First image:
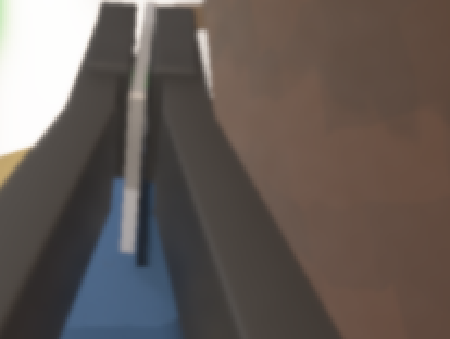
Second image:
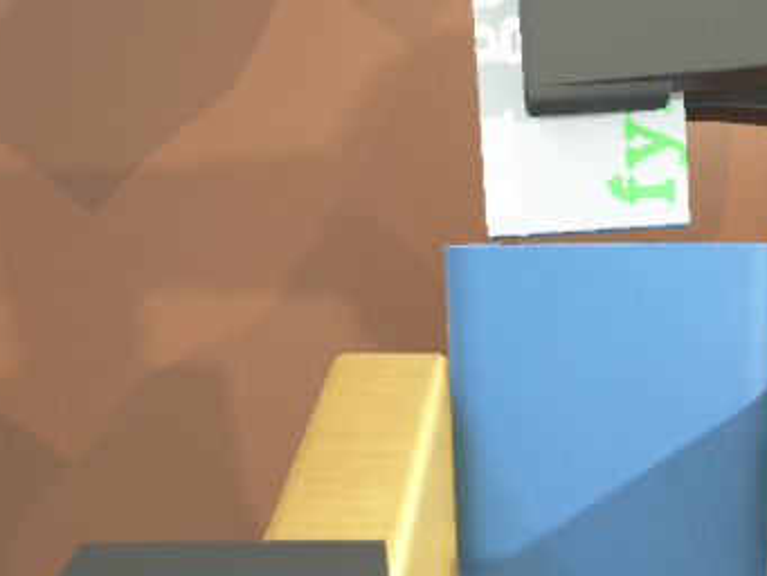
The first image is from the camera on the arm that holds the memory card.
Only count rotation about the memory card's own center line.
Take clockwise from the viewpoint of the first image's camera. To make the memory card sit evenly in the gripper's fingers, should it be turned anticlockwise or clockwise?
anticlockwise
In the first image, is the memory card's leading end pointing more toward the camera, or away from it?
away
